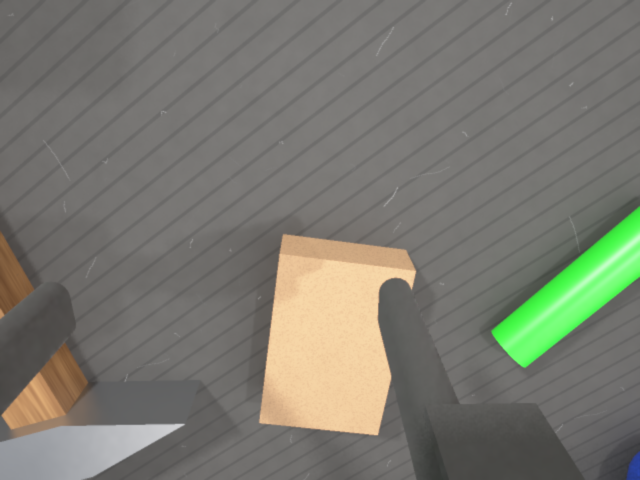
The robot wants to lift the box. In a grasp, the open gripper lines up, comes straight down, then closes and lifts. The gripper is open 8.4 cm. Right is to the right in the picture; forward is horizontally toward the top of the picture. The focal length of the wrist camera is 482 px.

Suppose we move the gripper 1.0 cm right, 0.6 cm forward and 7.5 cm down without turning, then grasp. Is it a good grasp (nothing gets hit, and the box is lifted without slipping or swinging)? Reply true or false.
false

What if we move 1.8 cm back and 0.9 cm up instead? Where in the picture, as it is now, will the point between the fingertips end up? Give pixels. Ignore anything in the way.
(225, 380)

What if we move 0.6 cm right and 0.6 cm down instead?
(249, 295)

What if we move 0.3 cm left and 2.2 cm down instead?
(229, 271)

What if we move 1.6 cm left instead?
(170, 305)

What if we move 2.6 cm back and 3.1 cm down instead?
(246, 327)

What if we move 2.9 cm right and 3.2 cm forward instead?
(332, 192)

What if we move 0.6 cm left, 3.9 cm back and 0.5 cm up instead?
(213, 429)
